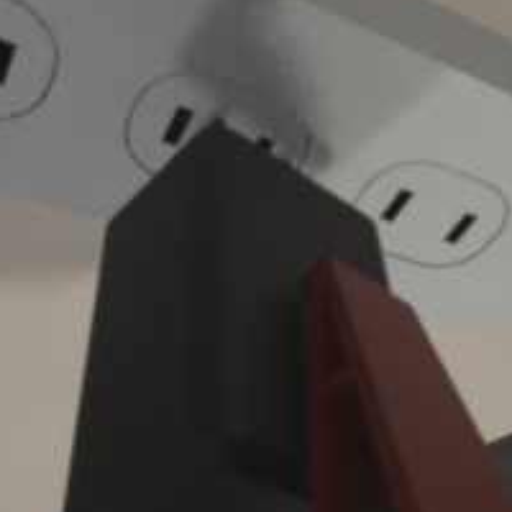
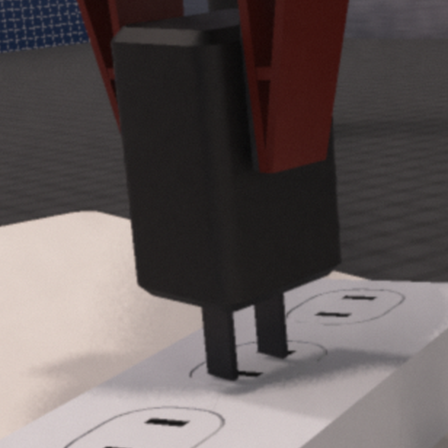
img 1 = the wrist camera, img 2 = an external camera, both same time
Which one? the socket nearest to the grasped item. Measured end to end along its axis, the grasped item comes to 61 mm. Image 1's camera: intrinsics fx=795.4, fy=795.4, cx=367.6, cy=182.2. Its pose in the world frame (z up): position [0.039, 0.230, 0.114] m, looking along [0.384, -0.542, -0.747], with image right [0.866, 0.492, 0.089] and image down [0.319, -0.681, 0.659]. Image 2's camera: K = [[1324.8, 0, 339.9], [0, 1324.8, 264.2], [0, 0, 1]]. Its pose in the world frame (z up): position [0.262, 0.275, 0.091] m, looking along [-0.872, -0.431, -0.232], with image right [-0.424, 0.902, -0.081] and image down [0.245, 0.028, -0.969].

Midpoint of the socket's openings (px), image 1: [218, 141]
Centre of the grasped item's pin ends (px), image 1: [242, 152]
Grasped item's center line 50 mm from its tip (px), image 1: [254, 450]
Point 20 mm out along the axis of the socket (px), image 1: [210, 236]
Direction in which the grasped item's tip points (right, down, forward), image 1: [-0.14, -0.64, 0.75]
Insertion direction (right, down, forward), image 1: [-0.09, -0.66, 0.75]
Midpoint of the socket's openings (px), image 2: [259, 362]
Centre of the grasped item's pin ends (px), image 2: [248, 366]
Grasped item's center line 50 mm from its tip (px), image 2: [225, 87]
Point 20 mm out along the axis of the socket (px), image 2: [248, 254]
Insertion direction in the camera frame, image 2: [0.08, 0.97, 0.23]
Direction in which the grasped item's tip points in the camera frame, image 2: [0.06, 0.96, 0.29]
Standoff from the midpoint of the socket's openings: 0.5 mm
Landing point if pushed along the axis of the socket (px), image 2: [248, 369]
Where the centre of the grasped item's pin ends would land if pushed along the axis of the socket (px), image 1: [242, 150]

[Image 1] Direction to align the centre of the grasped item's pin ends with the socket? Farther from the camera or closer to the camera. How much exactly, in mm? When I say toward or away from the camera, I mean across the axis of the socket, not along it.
Closer, 1.3 mm

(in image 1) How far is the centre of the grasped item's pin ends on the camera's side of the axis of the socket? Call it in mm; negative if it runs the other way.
-1.3

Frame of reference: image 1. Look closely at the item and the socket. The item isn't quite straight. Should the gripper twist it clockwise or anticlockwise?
anticlockwise

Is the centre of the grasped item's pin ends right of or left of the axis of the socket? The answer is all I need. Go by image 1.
Right

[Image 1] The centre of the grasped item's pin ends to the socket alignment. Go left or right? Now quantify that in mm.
Left, 3.6 mm

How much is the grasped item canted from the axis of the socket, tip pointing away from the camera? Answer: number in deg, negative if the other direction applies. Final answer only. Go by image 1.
1.5

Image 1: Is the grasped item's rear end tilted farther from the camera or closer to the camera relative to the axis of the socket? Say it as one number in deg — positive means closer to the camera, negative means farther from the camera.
1.5

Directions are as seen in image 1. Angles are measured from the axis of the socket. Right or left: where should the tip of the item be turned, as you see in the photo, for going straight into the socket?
right

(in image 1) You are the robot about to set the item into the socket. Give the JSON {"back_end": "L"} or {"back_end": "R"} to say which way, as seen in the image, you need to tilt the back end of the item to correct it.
{"back_end": "L"}

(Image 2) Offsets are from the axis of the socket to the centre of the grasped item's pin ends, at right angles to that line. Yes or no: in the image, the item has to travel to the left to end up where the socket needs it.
No

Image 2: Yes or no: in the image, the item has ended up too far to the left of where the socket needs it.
Yes

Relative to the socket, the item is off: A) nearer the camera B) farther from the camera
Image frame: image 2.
A

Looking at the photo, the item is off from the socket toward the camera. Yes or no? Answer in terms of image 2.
Yes
